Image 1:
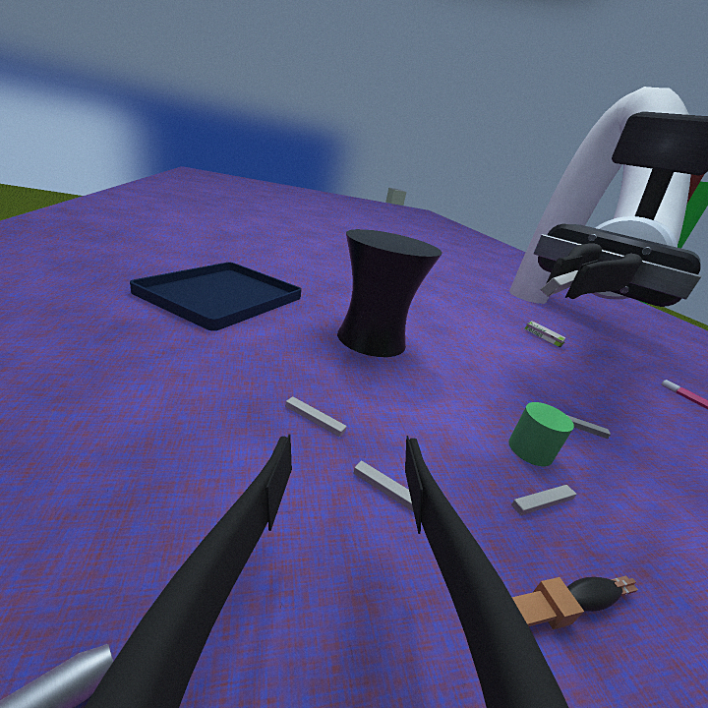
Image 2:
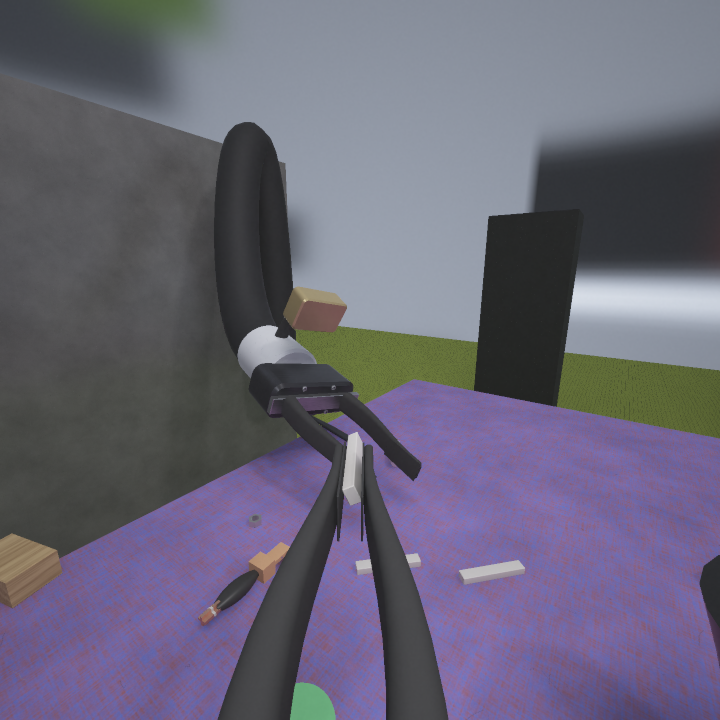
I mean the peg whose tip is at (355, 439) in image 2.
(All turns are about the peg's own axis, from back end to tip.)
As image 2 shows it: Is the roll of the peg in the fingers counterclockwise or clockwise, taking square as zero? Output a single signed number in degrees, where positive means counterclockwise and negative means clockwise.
24.3

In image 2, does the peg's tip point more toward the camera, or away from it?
away

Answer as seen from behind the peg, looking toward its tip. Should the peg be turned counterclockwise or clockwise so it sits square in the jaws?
clockwise

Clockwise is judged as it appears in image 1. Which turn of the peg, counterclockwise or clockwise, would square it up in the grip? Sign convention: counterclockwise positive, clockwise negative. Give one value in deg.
24.3
